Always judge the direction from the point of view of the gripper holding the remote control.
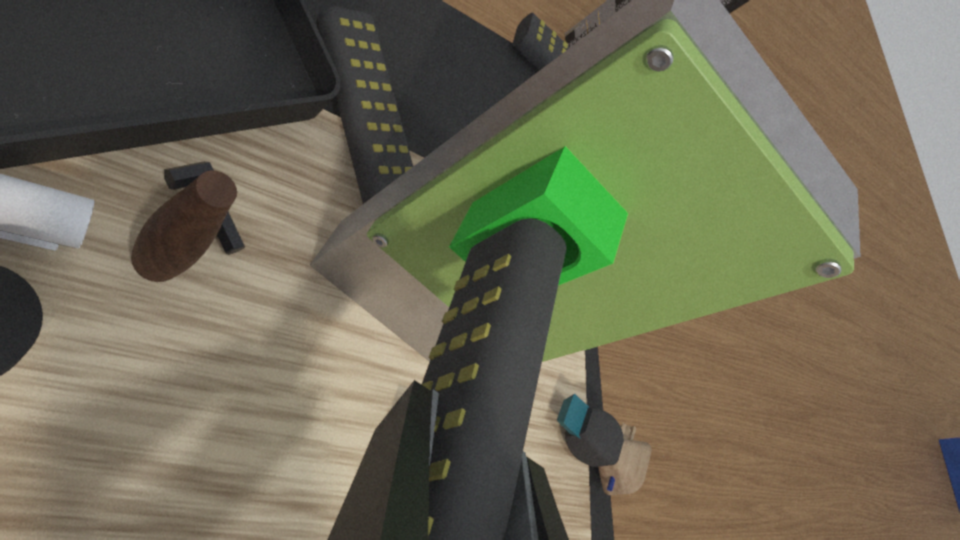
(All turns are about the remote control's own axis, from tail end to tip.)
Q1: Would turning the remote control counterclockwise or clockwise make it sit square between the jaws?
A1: counterclockwise

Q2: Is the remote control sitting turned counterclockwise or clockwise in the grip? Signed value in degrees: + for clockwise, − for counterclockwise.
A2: 14
